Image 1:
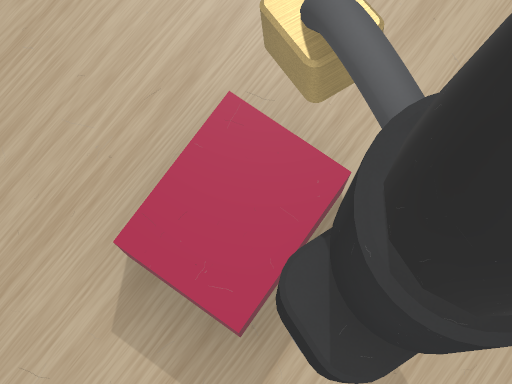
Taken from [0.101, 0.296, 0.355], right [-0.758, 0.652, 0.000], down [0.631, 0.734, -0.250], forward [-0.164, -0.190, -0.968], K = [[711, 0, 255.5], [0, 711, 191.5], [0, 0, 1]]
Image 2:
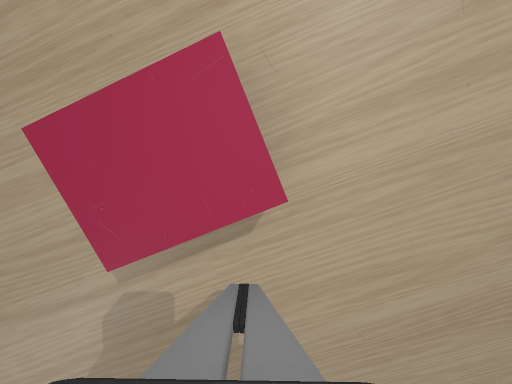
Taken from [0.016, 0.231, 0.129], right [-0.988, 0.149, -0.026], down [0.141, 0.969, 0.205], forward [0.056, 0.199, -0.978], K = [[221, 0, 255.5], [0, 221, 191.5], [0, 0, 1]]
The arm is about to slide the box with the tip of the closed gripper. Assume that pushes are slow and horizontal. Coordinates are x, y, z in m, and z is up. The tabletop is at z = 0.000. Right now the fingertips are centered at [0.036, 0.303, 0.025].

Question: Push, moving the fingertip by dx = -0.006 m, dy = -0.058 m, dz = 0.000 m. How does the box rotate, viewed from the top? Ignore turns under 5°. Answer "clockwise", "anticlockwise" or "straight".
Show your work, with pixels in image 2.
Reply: The push goes from [244, 287] to [236, 179].
In image 2, it goes mostly up.
The center of mass is at [174, 162]. Projected to the push's height, it's at [170, 163].
The push's line passes right of the center of mass.
Pushing up, right of the center of mass, turns it counterclockwise.
Answer: anticlockwise

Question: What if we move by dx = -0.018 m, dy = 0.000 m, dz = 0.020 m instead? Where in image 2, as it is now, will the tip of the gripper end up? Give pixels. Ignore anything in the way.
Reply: [281, 311]

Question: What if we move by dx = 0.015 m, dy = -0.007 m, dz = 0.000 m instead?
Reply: [214, 279]
